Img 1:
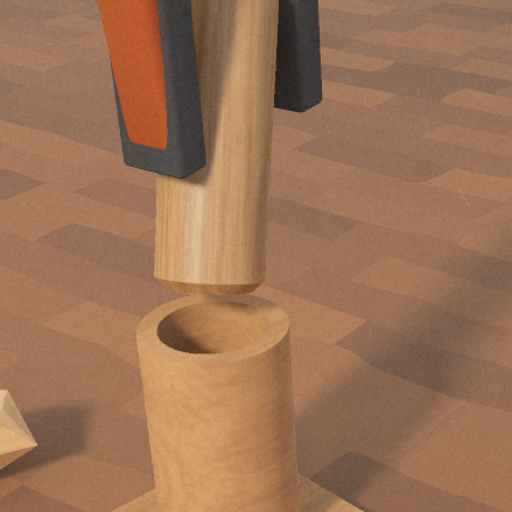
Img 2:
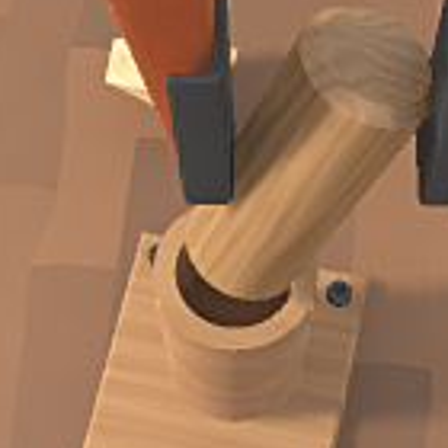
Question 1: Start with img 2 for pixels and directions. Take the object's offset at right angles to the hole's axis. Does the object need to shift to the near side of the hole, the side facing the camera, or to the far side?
near
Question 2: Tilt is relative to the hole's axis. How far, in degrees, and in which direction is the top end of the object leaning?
19° to the right
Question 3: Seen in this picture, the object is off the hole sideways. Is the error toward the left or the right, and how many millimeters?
Toward the right, 1 mm
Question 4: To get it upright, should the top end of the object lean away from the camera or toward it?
toward
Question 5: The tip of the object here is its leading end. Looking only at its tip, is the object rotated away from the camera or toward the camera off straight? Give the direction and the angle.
Toward the camera, 7°
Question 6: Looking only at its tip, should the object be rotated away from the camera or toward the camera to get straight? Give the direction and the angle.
Away from the camera, 7°
